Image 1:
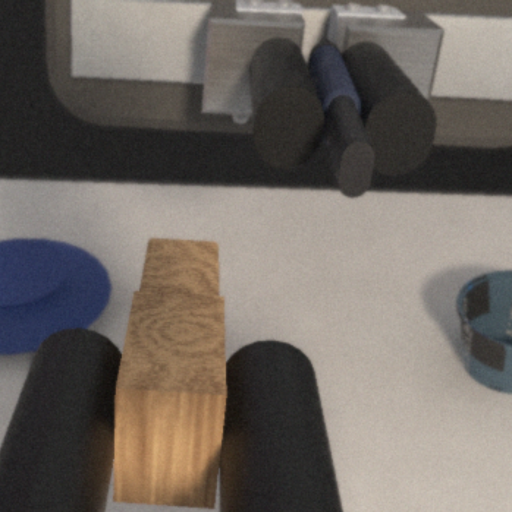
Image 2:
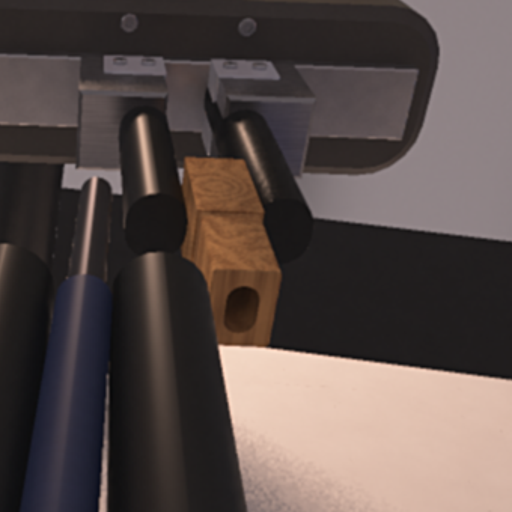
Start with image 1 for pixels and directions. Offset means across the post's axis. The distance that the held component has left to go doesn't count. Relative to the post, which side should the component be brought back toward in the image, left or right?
Right
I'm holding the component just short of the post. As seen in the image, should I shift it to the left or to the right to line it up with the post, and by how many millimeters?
To the right, 29.0 mm
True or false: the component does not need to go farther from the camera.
True
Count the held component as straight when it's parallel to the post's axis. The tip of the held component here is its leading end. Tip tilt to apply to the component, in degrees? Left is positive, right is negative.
-3°
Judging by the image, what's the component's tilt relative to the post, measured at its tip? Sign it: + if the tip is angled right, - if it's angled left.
-3°
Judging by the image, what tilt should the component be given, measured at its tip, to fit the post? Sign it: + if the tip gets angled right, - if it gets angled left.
3°
